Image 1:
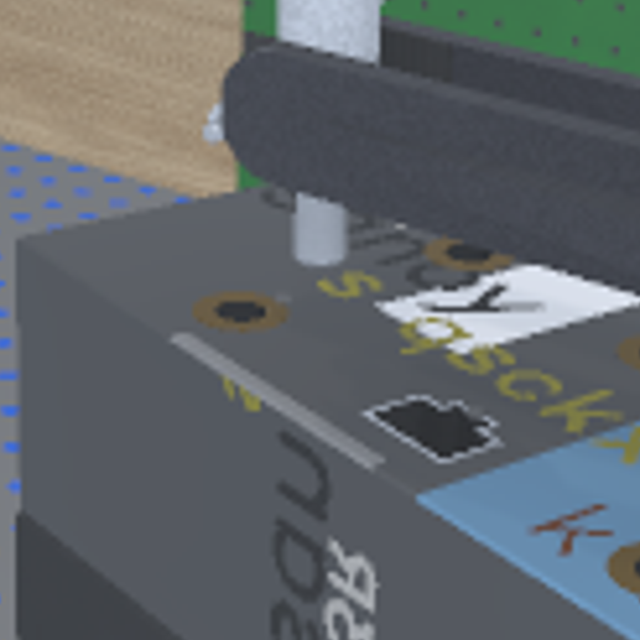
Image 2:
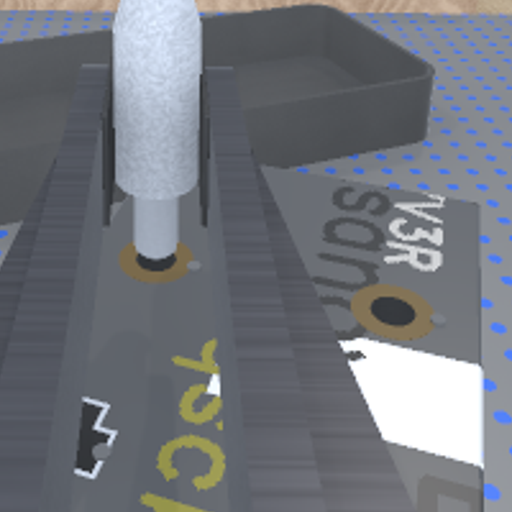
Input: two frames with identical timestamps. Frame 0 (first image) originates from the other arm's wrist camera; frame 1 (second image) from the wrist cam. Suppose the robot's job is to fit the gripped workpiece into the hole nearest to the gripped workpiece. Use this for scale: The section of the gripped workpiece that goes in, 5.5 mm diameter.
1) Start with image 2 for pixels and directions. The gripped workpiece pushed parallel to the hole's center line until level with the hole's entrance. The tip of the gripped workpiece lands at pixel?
(155, 306)
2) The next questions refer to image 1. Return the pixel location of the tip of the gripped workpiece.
(319, 261)
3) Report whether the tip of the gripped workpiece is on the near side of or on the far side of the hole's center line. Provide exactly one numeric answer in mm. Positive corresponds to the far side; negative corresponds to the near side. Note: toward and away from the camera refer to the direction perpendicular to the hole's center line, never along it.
-5.8
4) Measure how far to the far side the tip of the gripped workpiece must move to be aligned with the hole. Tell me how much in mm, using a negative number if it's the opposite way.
5.8
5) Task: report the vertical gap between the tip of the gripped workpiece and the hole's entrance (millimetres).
8.8
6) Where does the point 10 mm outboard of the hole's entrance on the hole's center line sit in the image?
(242, 228)
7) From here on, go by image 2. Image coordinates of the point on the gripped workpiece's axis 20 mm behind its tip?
(156, 112)
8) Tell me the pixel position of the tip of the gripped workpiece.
(156, 250)
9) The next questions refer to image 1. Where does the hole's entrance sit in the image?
(240, 311)
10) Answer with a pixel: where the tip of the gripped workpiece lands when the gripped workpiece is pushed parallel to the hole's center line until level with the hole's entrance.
(315, 335)
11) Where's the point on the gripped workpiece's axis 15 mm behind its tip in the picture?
(324, 129)
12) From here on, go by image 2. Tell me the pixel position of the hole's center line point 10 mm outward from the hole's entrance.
(156, 199)
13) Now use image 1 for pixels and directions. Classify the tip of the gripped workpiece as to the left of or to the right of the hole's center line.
right
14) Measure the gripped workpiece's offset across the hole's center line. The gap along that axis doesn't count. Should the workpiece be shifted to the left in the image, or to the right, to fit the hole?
It should be shifted to the left.
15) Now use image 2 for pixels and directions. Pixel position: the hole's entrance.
(156, 259)
